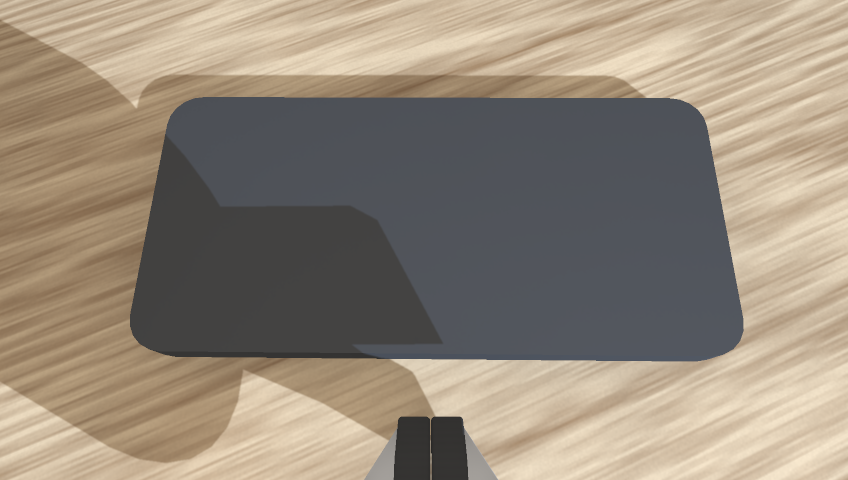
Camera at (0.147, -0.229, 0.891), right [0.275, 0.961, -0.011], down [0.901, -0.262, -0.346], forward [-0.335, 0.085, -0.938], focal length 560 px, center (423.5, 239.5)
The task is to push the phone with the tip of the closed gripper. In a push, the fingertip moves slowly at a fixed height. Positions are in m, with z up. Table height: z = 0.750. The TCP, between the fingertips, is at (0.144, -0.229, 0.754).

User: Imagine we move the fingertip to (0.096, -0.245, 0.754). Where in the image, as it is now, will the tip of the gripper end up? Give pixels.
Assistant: (315, 263)

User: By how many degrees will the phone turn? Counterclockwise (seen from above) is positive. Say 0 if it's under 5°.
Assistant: -20

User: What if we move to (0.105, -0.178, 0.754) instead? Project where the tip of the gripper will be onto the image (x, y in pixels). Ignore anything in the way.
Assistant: (574, 226)
